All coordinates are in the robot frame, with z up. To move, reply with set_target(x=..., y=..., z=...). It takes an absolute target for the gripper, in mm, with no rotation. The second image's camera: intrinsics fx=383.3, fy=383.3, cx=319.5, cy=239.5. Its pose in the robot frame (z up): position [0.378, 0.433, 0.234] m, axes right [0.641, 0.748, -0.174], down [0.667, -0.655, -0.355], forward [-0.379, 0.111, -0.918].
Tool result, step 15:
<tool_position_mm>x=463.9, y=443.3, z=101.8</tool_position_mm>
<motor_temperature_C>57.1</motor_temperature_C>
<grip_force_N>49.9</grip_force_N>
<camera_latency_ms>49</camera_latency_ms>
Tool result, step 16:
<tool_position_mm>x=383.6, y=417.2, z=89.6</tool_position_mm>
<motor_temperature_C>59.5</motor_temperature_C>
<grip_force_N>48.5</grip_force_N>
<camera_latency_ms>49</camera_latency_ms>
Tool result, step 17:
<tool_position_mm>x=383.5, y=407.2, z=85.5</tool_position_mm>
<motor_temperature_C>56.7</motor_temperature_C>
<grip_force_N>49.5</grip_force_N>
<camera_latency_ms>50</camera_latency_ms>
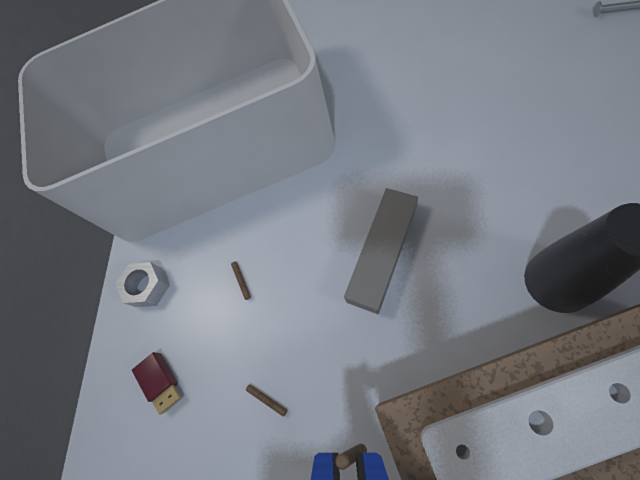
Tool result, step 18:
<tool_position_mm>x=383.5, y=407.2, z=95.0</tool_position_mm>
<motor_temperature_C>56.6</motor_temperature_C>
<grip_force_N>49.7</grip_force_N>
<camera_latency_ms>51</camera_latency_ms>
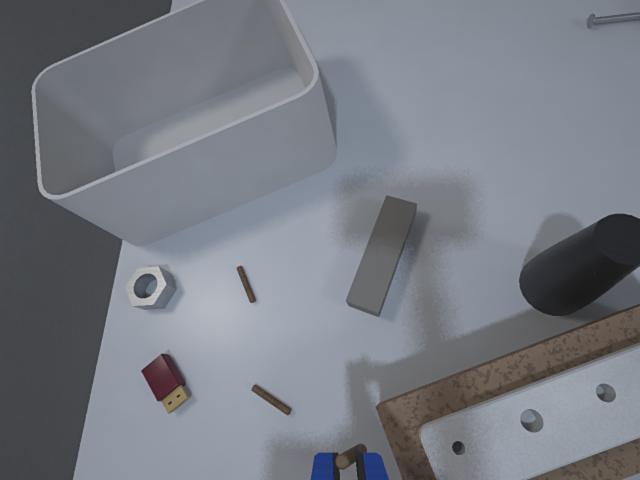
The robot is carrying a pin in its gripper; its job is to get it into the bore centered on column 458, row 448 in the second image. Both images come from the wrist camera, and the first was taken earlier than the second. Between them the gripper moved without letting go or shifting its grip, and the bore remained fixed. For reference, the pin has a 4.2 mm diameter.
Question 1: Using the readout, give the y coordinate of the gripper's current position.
407.2
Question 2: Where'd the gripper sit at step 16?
x=383.6, y=417.2, z=89.6
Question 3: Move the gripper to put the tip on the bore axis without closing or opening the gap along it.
set_target(x=406.6, y=433.9, z=95.0)
